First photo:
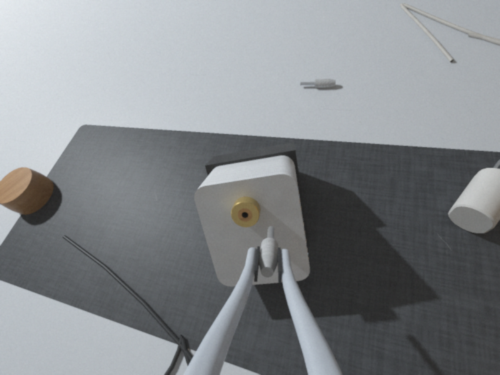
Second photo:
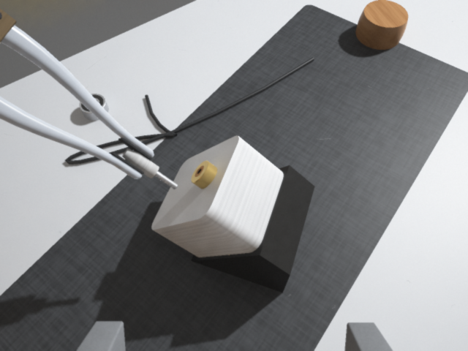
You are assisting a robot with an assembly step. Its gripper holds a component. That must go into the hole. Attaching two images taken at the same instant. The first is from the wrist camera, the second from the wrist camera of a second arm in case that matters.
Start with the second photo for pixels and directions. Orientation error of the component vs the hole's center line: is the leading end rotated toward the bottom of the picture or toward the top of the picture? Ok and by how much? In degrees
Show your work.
Leading end at [176, 187]
30 mm back along its center line: [139, 162]
If it were straight, that would be at [139, 162]
The difference has a component of 0.1 px toward the top of the picture
At about 1.56 px/mm, that's 0.1 / 1.56 = 0.1 mm
Its back end leans asin(0.1 / 30) = 0° that way
Final answer: 0°
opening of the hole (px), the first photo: [245, 214]
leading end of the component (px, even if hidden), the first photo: [271, 228]
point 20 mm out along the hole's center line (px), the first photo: [240, 230]
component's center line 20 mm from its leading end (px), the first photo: [269, 247]
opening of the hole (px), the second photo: [199, 171]
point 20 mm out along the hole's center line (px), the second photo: [176, 154]
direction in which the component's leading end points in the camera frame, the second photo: [0.73, 0.55, 0.41]
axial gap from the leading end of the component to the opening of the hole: 6.8 mm
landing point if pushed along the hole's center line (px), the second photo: [184, 192]
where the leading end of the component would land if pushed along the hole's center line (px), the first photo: [271, 223]
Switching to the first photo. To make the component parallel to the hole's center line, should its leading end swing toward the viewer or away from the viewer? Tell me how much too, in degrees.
1° away
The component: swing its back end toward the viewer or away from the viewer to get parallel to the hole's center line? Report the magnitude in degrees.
1° toward
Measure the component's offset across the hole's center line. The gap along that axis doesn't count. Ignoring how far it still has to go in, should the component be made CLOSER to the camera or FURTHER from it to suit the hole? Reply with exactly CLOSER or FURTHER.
CLOSER
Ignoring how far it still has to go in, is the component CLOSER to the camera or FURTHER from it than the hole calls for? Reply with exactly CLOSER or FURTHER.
FURTHER
